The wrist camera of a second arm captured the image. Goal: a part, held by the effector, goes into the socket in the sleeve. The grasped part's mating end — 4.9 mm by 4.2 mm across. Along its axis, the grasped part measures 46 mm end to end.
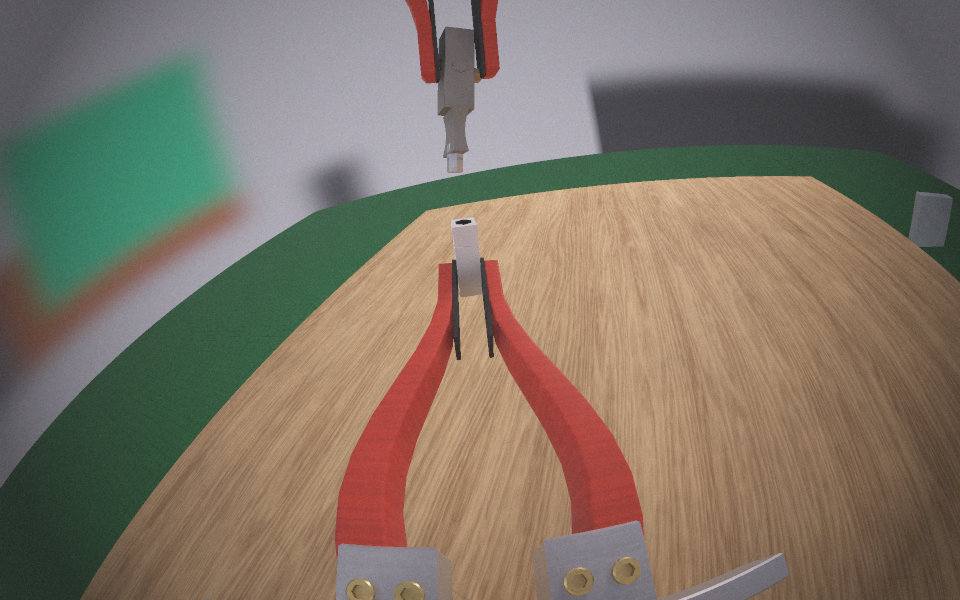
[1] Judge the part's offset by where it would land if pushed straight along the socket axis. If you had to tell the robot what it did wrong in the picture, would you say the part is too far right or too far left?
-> I'd say it's too far left.
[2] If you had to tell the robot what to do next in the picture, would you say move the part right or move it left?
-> I'd say move it right.
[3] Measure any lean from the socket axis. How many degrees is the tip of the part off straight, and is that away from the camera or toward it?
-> 15.7°, toward the camera
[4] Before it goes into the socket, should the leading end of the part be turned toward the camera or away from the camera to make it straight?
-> away
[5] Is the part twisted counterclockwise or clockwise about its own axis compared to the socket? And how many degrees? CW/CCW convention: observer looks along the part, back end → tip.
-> Hard to tell from this view: probably between 6.0° counterclockwise and 35.0° counterclockwise. I'd look again from closer, or from another side.
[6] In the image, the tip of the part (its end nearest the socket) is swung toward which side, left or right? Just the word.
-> left
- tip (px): [455, 172]
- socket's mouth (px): [463, 222]
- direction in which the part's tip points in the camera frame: [0.00, 0.97, 0.24]
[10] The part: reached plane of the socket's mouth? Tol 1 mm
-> no
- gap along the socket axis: 15.6 mm
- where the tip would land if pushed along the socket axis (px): [459, 221]
